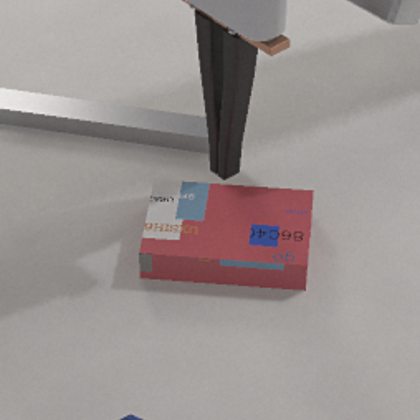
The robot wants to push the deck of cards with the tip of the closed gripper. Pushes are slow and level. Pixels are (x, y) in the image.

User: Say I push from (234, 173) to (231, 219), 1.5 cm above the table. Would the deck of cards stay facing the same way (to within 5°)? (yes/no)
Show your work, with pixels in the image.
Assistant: In the image, it goes mostly down.
The center of mass is at (228, 233). Projected to the push's height, it's at (228, 227).
The push's line passes through the center of mass.
Pushing down, through the center of mass, slides it with almost no turn.
Answer: yes
